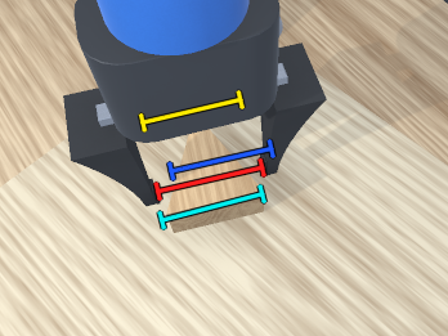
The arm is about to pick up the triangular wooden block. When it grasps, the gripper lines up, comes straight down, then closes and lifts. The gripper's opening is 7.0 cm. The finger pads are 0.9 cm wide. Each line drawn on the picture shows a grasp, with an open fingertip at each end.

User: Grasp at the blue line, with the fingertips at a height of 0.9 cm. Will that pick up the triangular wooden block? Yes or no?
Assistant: Yes
